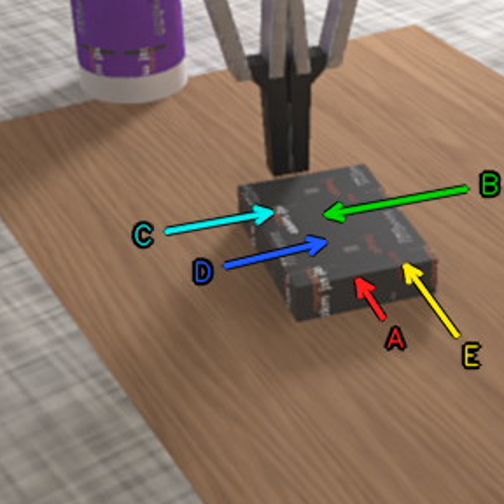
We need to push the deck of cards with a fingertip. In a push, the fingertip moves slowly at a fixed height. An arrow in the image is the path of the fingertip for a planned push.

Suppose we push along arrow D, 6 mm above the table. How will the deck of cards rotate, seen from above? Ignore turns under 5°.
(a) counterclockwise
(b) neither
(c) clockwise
b
